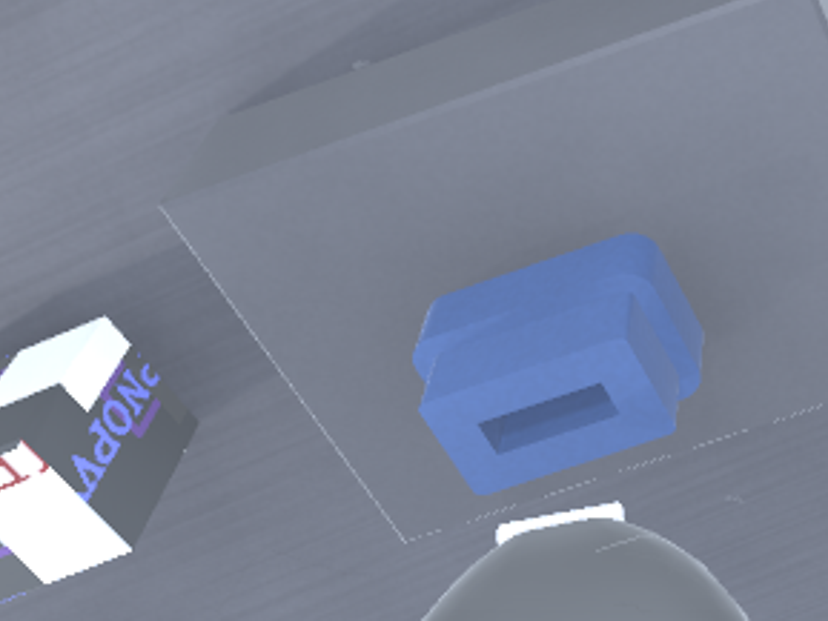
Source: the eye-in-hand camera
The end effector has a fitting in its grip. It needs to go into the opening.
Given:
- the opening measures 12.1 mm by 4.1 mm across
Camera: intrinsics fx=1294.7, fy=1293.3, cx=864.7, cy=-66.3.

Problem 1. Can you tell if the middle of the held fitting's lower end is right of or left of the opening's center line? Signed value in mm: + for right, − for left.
+2.8

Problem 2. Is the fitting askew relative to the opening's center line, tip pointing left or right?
Left

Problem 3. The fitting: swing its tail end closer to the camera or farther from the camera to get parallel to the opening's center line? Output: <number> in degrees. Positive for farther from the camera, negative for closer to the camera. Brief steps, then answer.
If it were straight, the fitting would be seen about 49° from end-on
It's seen about 44° from end-on
Its tail end leans 49 - 44 = 5° closer to the camera, so its tip points farther from the camera
Answer: +5

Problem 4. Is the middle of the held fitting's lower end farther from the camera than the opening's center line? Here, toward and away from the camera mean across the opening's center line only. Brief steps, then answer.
Tip at (561, 524), opening at (548, 419)
Gap along the axis ≈ 6.3 mm
Pushed straight in, it lands at (570, 468)
Its miss has a component of 46.9 px farther from the camera
Scale that way ≈ 8.27 px/mm
Offset = 46.9 / 8.27 = 5.7 mm
Answer: Yes

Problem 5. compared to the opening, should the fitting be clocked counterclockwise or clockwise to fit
counterclockwise

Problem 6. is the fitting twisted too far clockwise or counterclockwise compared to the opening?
clockwise
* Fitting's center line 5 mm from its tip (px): (564, 568)
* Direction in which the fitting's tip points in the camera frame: [-0.27, -0.34, 0.90]
